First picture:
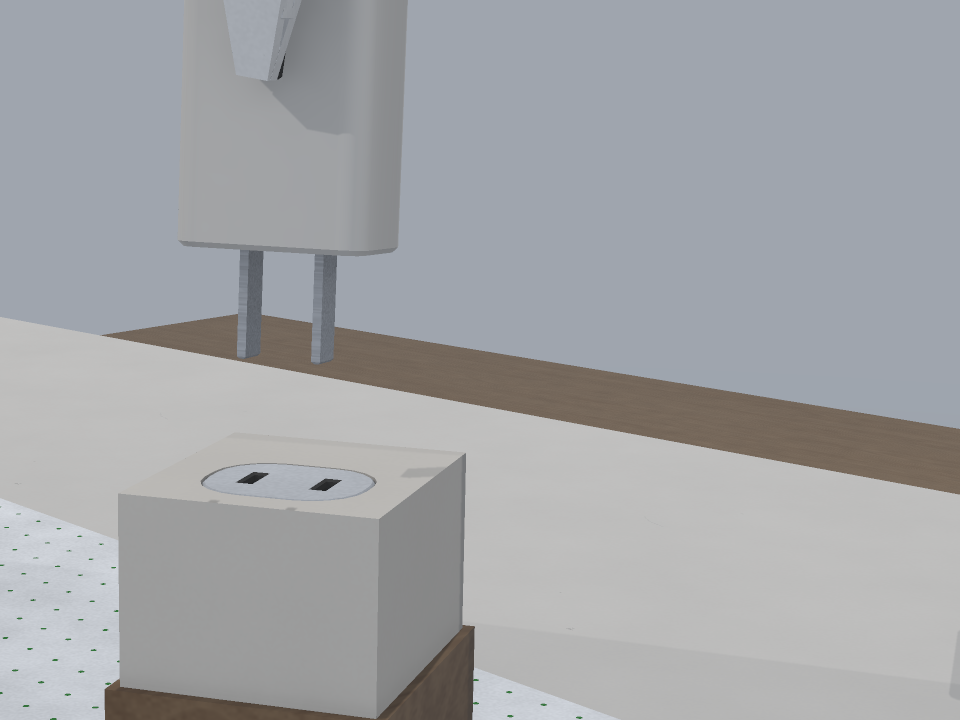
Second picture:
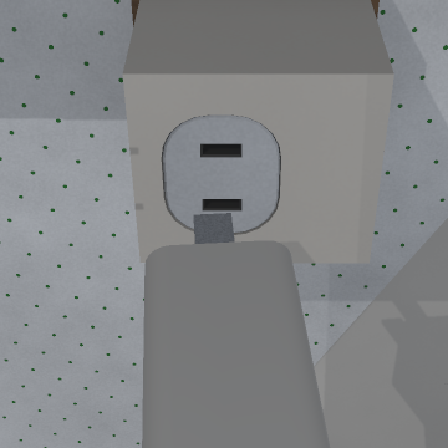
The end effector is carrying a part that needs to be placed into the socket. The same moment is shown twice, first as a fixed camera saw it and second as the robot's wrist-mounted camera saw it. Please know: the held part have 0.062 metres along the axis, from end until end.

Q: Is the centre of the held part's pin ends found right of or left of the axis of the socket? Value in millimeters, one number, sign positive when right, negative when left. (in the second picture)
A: -1.2
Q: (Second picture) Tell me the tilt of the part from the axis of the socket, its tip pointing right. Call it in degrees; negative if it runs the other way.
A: -5
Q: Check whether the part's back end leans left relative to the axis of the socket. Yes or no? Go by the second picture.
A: No
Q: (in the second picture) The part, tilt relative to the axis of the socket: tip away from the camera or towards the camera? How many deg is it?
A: 0°
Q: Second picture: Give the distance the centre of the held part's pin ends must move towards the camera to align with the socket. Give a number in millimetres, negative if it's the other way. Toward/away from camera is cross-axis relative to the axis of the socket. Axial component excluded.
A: -0.3
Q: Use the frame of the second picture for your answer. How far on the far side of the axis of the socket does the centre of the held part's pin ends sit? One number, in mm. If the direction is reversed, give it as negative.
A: -0.3
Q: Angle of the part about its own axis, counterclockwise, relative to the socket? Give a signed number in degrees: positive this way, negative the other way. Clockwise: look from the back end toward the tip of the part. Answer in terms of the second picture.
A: 0
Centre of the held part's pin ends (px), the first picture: [285, 359]
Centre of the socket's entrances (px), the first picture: [289, 481]
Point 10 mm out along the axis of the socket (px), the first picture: [289, 421]
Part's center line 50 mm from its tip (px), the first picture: [295, 46]
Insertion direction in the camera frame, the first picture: [-0.02, 0.98, 0.18]
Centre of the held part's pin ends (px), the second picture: [213, 245]
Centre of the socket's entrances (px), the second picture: [221, 178]
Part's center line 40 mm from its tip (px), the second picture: [229, 436]
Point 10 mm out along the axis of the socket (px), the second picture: [220, 210]
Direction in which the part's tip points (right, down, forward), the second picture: [-0.08, -0.61, 0.79]
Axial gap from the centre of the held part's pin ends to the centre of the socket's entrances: 20.4 mm
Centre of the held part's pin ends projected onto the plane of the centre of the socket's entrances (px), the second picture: [215, 177]
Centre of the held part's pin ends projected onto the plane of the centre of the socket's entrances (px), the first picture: [284, 482]
